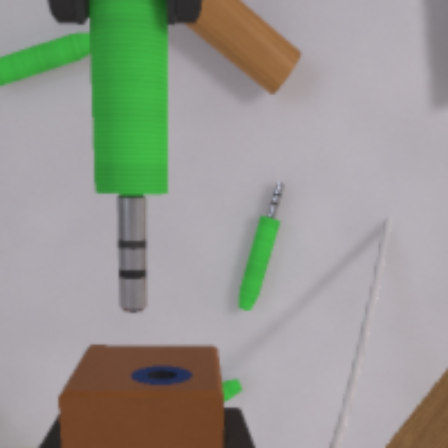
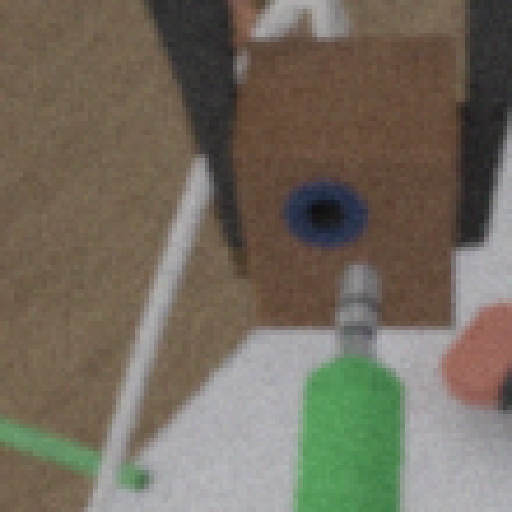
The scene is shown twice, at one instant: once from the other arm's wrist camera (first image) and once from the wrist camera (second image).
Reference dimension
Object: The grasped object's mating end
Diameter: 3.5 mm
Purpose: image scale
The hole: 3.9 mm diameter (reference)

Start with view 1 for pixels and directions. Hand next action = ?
Shift the grasped object 3.5 mm right. Then slide it straight in.
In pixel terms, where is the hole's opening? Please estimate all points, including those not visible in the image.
(161, 375)
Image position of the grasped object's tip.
(133, 310)
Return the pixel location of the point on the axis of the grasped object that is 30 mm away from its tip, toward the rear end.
(129, 38)
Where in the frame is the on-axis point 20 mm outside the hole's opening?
(159, 215)
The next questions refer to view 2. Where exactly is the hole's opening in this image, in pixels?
(325, 214)
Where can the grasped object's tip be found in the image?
(360, 276)
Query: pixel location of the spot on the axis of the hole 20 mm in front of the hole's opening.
(316, 372)
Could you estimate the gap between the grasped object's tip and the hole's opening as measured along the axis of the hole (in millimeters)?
8.6 mm
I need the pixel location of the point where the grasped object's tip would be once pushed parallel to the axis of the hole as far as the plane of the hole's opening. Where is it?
(362, 212)
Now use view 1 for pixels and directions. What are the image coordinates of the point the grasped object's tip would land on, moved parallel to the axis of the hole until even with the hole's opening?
(135, 375)
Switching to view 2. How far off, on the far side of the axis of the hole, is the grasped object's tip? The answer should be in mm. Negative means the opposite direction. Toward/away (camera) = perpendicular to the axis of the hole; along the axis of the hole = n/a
-0.6
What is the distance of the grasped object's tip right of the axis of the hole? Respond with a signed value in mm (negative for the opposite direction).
3.4
